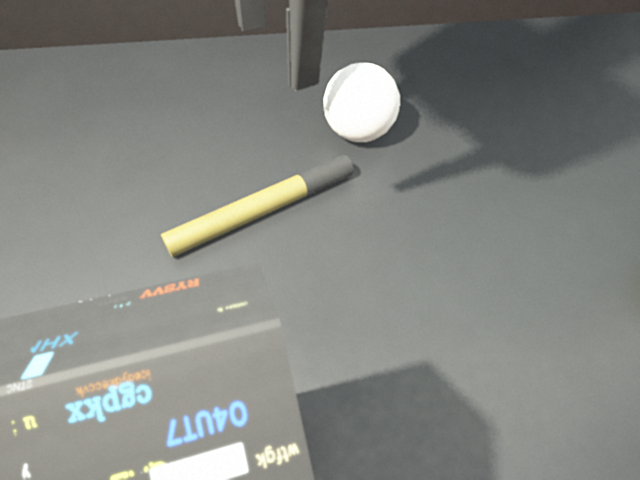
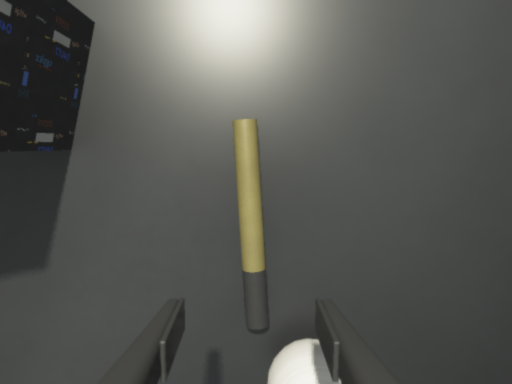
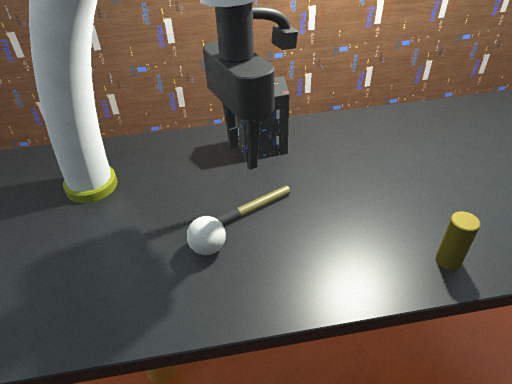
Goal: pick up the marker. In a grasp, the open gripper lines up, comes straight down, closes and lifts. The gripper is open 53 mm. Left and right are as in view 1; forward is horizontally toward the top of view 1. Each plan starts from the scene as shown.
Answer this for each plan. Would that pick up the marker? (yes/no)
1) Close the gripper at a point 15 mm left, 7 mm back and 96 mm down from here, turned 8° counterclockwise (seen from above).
no
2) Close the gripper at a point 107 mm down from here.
yes
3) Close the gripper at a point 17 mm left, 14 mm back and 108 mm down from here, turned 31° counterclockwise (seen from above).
yes
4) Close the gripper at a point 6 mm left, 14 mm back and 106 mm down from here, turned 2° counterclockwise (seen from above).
yes
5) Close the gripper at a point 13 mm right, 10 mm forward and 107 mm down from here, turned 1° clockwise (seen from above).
yes
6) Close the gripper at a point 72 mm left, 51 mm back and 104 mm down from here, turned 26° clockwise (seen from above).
no
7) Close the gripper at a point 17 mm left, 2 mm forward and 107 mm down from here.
yes
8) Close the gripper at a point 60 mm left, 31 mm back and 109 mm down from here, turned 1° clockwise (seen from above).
yes
